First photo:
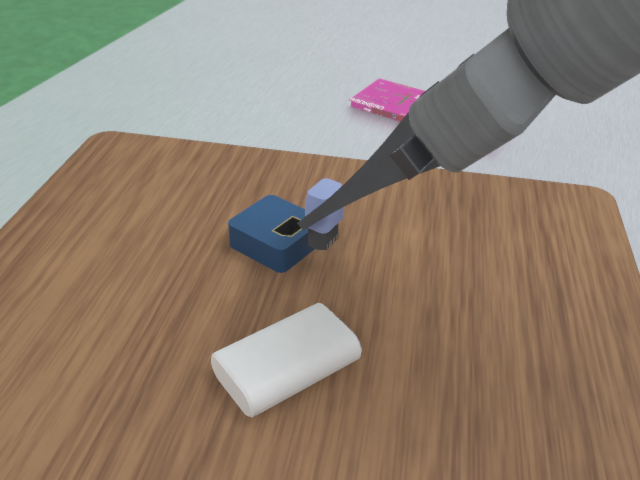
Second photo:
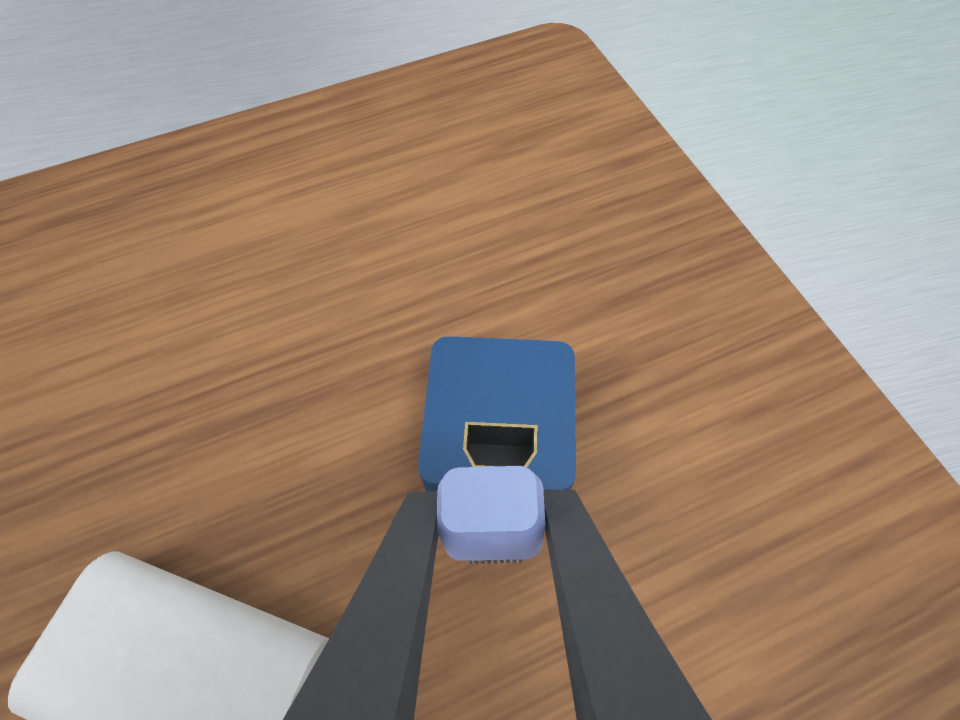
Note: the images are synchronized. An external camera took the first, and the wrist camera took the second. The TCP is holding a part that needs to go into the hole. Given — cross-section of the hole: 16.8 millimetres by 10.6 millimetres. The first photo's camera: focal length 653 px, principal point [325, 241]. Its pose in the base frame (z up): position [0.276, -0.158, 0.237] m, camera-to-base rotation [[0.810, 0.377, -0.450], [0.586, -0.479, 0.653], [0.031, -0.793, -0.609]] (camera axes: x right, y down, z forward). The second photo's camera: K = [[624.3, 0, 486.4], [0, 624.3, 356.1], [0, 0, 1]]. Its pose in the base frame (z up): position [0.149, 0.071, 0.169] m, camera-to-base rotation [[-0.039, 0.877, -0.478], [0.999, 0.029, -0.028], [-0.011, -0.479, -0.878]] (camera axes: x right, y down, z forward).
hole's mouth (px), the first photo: [290, 227]
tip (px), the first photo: [324, 241]
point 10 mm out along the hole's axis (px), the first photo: [290, 212]
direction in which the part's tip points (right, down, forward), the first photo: [-0.01, 0.78, 0.63]
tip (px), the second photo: [495, 540]
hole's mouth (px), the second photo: [500, 446]
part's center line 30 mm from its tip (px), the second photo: [490, 504]
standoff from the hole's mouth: 1.5 mm
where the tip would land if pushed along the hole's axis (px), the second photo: [495, 541]
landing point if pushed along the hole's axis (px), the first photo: [324, 243]

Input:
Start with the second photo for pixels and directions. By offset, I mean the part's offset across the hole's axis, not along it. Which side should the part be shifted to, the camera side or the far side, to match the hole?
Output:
The far side, 23.4 mm.

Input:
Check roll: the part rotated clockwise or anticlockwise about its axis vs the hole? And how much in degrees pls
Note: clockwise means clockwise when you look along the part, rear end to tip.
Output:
anticlockwise, 4.0 deg

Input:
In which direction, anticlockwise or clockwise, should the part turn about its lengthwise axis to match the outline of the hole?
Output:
clockwise

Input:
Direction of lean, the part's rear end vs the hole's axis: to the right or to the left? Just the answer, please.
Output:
left

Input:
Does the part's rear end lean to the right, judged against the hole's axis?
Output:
no

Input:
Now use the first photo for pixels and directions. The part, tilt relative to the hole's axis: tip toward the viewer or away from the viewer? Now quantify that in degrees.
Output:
away, 1.5 deg

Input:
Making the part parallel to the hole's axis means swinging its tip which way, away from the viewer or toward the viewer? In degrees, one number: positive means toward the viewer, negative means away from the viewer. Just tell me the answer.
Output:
1.5
